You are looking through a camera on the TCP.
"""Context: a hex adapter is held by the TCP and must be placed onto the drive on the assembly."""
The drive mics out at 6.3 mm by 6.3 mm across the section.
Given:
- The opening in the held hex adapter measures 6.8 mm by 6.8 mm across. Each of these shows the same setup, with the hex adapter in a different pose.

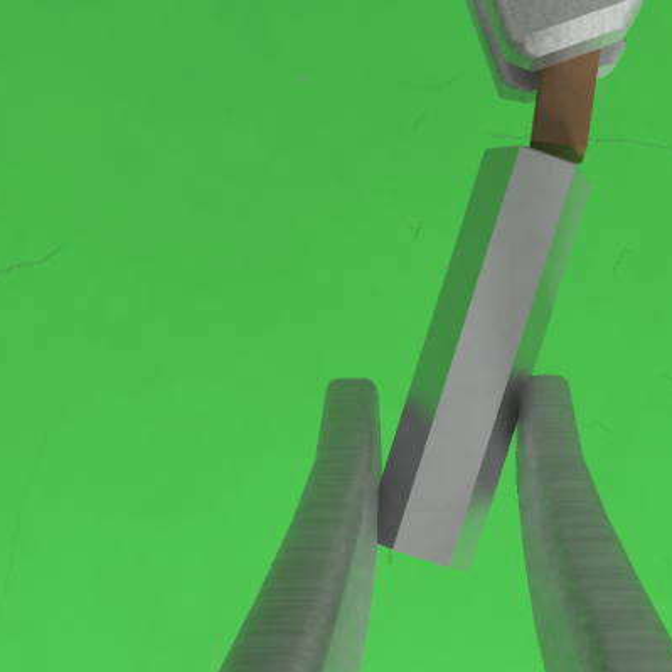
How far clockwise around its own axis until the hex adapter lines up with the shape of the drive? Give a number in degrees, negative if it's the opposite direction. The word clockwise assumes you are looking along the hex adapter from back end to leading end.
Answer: -6.6

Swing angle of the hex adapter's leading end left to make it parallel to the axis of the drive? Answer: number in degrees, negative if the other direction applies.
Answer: 9.7

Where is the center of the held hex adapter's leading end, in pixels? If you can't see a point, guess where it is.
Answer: (539, 166)

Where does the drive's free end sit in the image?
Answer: (556, 152)

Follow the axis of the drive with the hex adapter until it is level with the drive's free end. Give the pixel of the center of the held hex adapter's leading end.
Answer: (541, 148)

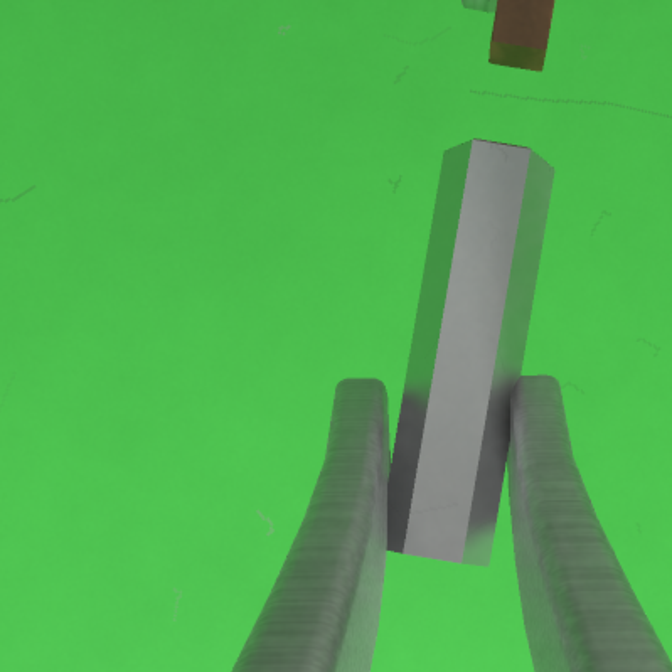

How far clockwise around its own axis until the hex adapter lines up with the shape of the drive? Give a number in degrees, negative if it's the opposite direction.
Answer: 0.0

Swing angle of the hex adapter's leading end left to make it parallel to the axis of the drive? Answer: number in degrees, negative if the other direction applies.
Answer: -0.1

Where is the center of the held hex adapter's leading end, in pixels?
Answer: (499, 157)

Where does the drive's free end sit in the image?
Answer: (516, 56)

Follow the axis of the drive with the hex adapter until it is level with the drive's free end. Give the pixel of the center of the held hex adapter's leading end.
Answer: (516, 61)

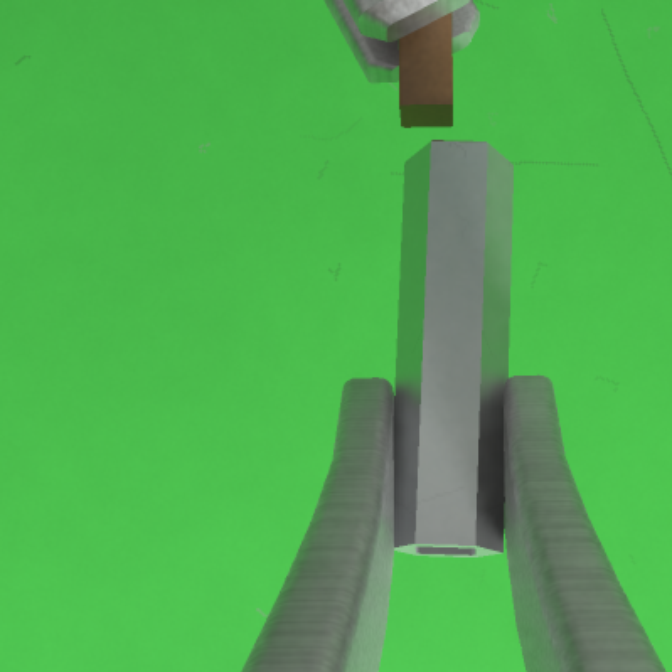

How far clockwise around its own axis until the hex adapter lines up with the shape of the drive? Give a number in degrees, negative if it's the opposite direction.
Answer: 0.2

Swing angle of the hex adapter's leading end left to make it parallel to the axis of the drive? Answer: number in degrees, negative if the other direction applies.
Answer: 2.8

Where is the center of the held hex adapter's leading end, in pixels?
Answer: (459, 161)

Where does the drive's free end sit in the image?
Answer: (426, 116)

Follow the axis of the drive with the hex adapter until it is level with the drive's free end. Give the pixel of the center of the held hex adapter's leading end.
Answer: (458, 112)

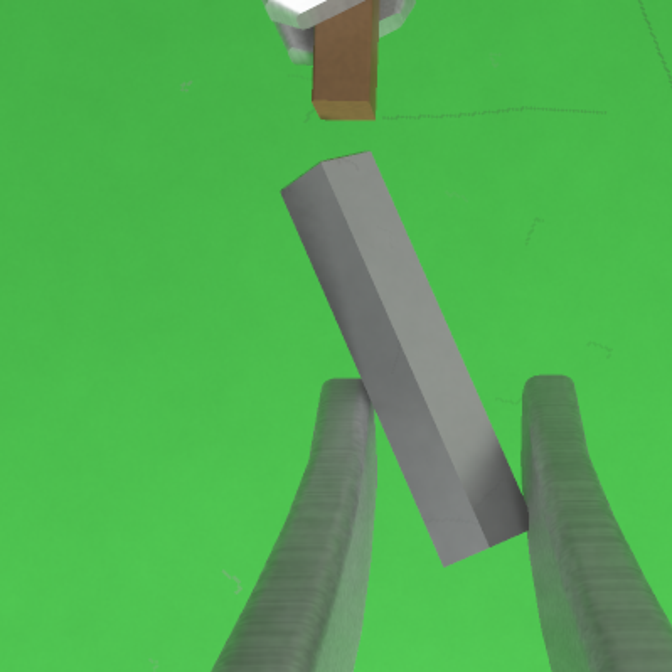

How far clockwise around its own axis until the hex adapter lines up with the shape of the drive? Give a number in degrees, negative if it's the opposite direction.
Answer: -31.0

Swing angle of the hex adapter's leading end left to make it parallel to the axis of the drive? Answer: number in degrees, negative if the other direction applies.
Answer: -25.3

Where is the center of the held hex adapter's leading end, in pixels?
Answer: (328, 177)

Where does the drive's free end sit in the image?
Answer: (344, 110)

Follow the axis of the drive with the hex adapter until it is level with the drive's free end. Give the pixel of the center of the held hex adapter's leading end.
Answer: (330, 126)
